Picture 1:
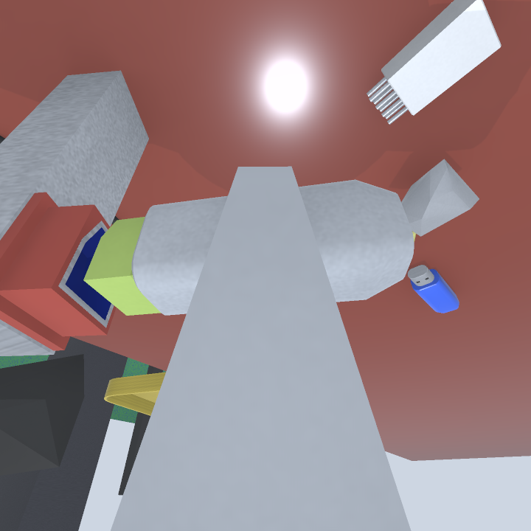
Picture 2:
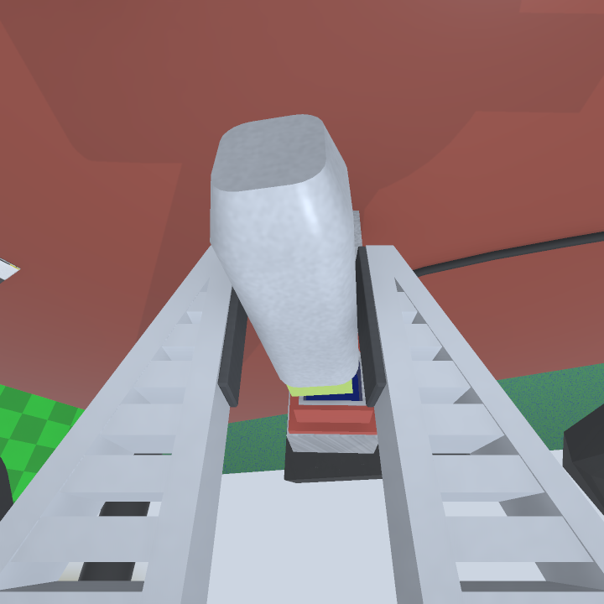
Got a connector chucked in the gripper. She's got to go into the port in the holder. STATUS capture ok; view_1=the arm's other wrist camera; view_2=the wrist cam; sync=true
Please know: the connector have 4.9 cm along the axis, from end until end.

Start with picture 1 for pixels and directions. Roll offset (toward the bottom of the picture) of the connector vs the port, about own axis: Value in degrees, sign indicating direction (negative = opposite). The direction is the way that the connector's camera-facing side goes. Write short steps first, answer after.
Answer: Across its tip, its midline runs from [105, 299] to [128, 235]
Matched to the port, that would run from [104, 299] to [128, 236]
So it's rolled about 2° toward the bottom of the picture
So: +2
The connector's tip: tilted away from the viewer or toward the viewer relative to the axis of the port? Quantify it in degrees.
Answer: away, 3°
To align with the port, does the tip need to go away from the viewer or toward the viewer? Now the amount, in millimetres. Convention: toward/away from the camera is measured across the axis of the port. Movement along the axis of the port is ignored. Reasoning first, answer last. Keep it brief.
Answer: Picture 1: tip at [117, 265], port at [100, 270]
Picture 2: tip at [321, 362], port at [332, 368]
Let g be the gap along the axis, d the offset away from picture 1's camera, and s the offset downward in picture 1
s ≈ -0.9 mm
In picture 1 it looks 2.7 mm out along the axis: 0.84 g + 0.54 d = 2.7
In picture 2 it looks -2.4 mm across the axis (right is positive): 0.77 d + 0.63 s = -2.4
Solving: g = 4.7 mm, d = -2.4 mm
So: away, 2.4 mm
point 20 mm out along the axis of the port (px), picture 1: [204, 265]
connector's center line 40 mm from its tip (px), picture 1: [342, 242]
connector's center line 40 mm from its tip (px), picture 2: [285, 217]
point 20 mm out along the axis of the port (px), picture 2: [332, 321]
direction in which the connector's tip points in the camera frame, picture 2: [0.15, 0.58, 0.80]
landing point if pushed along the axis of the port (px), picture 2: [321, 372]
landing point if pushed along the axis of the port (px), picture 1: [92, 266]
